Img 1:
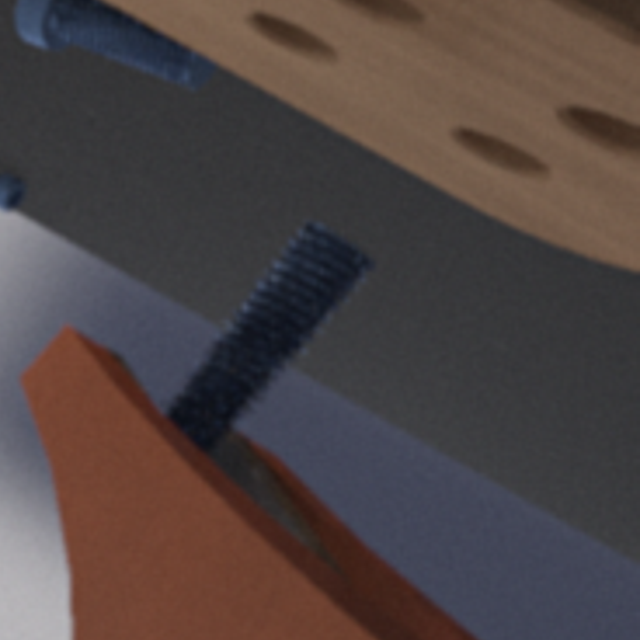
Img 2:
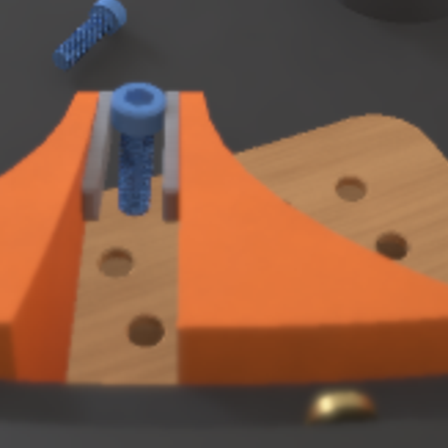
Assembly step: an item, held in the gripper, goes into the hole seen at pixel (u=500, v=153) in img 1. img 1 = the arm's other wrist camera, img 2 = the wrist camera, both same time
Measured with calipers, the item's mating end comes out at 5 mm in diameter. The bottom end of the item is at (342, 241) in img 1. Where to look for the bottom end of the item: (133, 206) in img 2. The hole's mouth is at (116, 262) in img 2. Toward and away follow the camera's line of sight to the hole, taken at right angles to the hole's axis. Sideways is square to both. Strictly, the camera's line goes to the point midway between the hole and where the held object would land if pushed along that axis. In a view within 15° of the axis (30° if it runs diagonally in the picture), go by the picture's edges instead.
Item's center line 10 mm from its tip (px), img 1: (238, 369)
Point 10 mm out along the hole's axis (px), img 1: (408, 297)
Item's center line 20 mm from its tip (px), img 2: (139, 100)
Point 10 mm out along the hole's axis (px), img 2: (113, 220)
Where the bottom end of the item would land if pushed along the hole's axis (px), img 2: (135, 242)
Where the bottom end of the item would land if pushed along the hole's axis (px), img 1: (418, 122)

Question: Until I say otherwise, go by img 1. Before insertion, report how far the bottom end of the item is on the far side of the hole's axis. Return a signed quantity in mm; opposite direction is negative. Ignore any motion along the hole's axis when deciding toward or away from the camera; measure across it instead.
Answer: 1.6

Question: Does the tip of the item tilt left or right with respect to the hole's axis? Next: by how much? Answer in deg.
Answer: Right, 6°

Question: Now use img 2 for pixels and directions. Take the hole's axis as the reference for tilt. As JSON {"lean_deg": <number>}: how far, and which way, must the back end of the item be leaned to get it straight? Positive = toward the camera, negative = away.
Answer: {"lean_deg": 5}

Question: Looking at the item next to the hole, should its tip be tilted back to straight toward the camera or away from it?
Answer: Its tip should be tilted back away from the camera.
